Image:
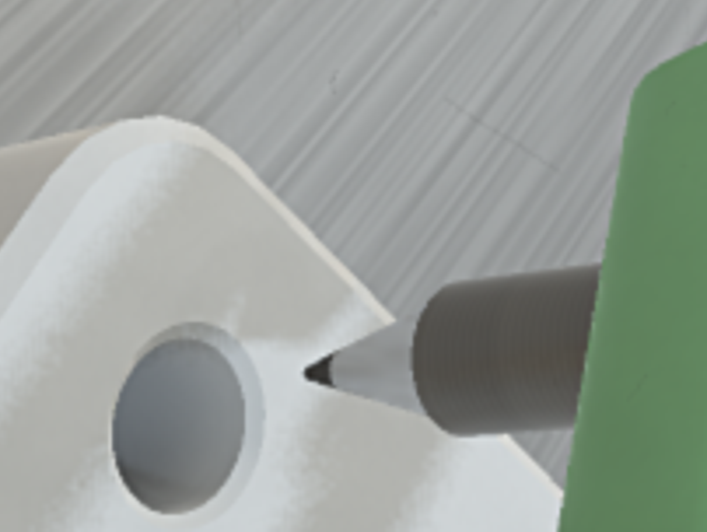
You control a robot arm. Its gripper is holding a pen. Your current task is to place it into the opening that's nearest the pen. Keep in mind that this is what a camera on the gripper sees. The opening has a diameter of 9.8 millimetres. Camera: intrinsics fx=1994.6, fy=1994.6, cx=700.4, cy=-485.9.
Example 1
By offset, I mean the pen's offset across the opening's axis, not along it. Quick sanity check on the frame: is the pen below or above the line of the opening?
Above
